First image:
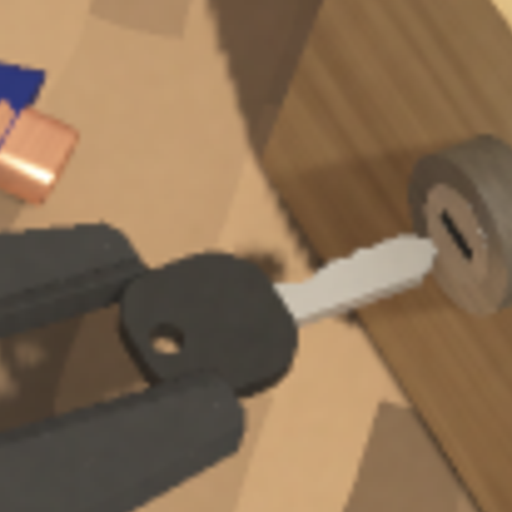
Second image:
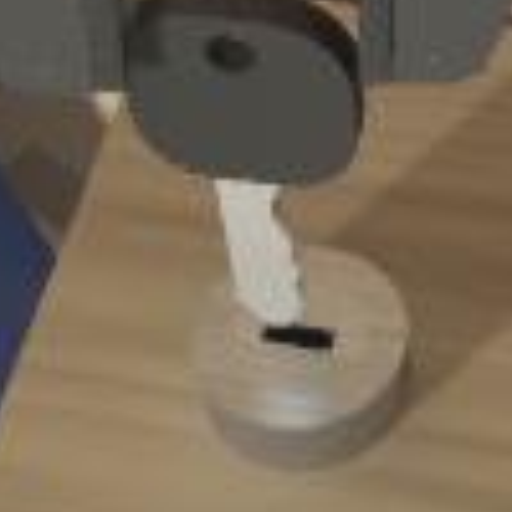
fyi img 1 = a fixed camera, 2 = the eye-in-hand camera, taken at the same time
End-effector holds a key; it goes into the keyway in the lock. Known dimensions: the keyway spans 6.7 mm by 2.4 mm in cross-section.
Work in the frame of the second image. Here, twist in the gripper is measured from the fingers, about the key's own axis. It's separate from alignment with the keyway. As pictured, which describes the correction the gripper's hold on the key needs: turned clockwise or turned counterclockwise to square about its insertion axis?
It needs to be turned counterclockwise.
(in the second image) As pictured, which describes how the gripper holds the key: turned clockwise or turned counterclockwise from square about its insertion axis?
It's held turned clockwise from square.
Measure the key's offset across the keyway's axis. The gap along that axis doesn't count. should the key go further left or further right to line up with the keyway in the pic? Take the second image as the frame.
further right
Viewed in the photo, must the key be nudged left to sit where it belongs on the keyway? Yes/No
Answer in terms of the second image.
No
